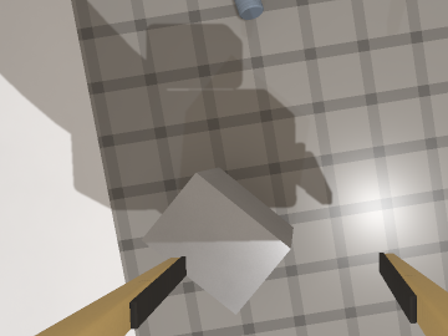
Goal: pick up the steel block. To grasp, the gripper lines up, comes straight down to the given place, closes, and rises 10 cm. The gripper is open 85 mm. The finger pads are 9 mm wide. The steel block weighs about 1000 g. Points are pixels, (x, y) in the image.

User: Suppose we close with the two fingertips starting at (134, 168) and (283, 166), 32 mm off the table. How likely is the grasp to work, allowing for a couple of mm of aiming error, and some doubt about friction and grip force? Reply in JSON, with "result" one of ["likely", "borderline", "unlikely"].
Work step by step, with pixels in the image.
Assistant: Way in: clear.
The fingers overlap it by 9 mm from their tips.
They meet a corner or a slope.
That's too steep for friction to hold.
Answer: {"result": "unlikely"}
